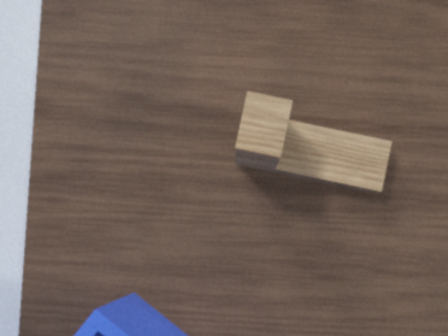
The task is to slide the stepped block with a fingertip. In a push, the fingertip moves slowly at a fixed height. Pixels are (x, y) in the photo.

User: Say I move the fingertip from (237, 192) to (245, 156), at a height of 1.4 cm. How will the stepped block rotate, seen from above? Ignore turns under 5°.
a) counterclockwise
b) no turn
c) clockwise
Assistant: c
